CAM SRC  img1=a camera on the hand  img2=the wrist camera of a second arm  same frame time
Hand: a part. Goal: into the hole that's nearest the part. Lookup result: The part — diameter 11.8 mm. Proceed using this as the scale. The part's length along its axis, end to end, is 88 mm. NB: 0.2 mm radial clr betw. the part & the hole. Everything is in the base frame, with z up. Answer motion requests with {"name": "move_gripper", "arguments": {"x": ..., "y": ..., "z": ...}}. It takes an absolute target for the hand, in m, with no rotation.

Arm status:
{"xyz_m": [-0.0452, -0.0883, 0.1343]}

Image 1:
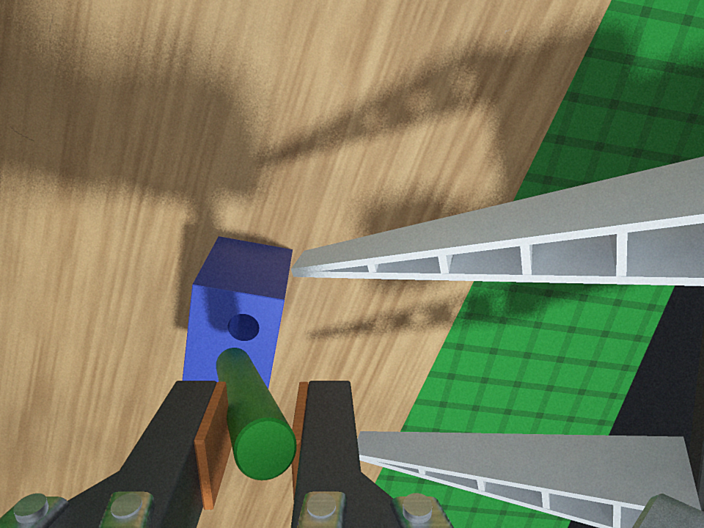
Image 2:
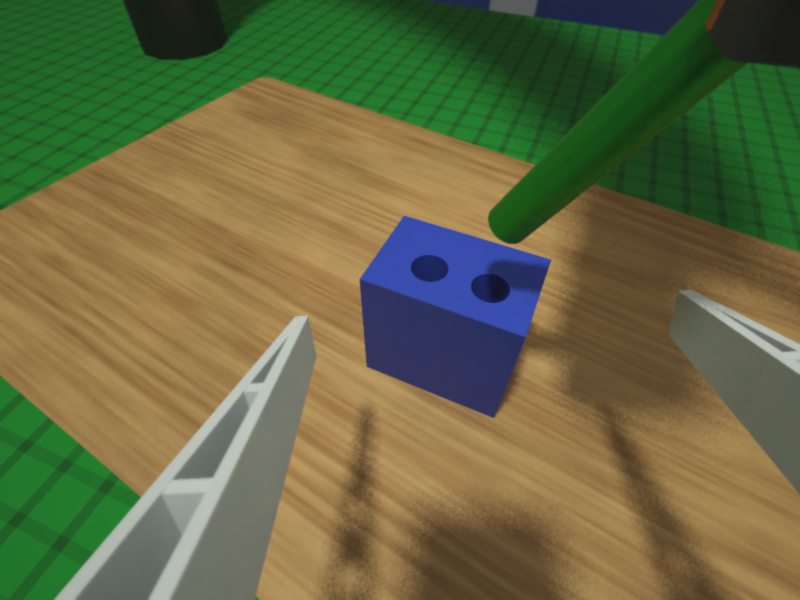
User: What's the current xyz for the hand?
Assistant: [-0.0452, -0.0883, 0.1343]
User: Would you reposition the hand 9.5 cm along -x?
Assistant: {"name": "move_gripper", "arguments": {"x": -0.1402, "y": -0.0883, "z": 0.1343}}
